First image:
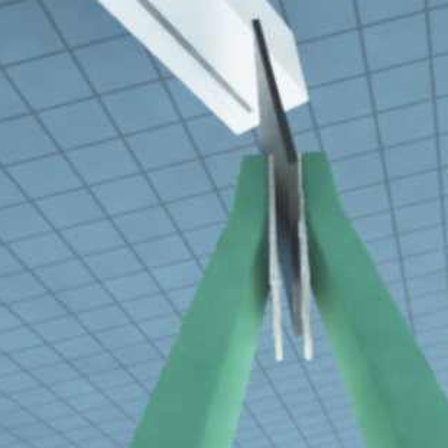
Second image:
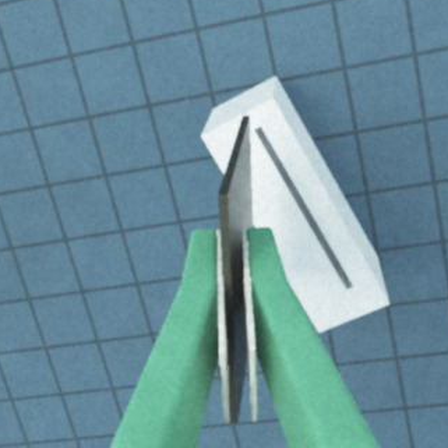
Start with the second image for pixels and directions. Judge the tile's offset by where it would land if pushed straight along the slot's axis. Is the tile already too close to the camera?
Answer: Yes
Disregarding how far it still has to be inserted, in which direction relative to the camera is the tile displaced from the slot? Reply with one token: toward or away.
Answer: toward
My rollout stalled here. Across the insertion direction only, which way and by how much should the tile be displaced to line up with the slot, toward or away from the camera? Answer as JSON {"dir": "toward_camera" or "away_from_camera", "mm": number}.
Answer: {"dir": "away_from_camera", "mm": 6.6}
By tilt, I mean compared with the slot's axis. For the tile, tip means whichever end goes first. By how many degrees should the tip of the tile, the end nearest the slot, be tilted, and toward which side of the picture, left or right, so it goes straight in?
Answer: 2° to the left
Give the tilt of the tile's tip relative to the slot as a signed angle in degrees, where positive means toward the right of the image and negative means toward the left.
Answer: +2°
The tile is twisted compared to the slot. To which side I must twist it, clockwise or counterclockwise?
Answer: Counterclockwise
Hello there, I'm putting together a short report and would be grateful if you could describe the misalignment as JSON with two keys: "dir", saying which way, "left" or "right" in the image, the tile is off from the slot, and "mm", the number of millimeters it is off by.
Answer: {"dir": "left", "mm": 17.9}
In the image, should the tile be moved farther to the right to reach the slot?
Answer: Yes
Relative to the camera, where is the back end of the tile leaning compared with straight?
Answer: Away from the camera
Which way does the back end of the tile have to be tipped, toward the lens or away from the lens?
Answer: Toward the lens
